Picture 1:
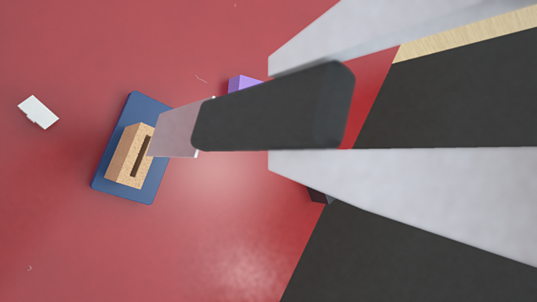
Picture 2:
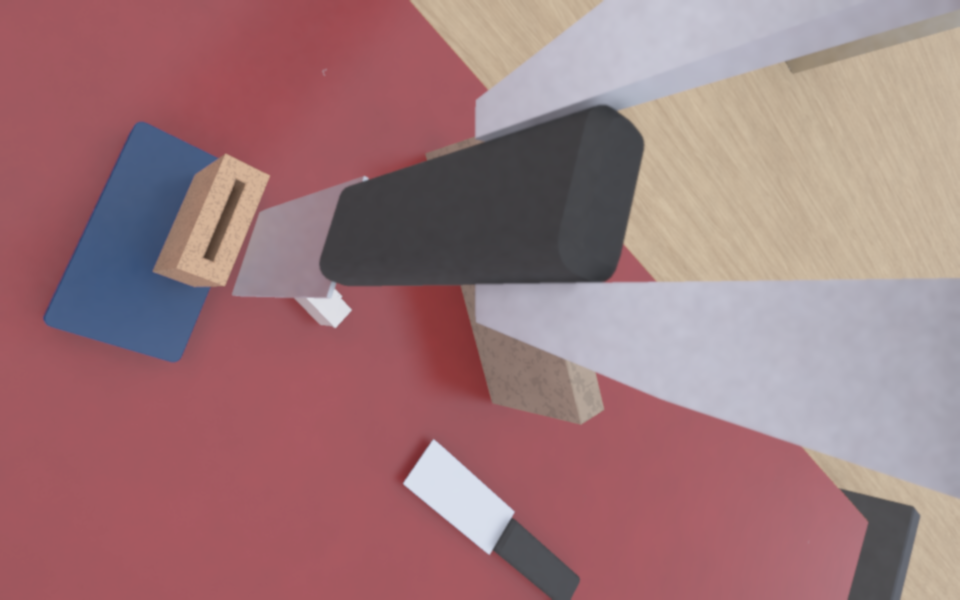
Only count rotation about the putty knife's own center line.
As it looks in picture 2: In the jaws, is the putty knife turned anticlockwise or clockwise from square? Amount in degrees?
Clockwise, 18 deg
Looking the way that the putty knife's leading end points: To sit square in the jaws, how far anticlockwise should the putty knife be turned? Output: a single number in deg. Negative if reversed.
18
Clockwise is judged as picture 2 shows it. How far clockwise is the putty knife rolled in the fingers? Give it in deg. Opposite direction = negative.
18
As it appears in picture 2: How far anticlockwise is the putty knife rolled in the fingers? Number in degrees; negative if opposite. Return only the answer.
-18
